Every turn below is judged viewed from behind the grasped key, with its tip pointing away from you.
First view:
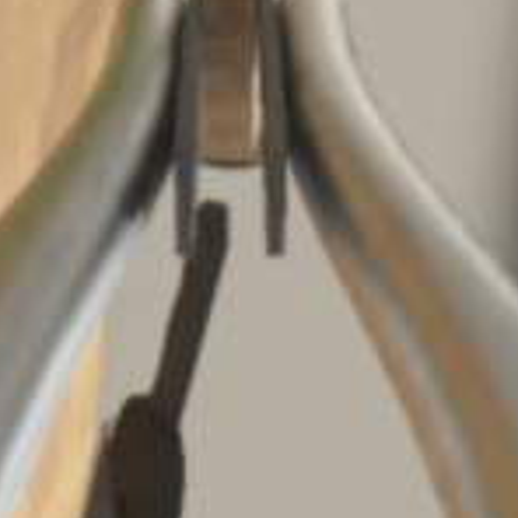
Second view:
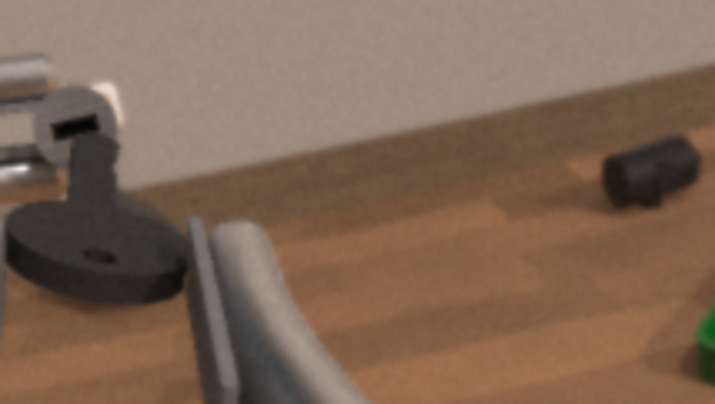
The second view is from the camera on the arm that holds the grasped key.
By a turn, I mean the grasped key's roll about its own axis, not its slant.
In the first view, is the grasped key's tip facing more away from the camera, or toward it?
Toward
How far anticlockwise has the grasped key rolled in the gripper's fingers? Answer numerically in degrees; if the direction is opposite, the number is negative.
-11
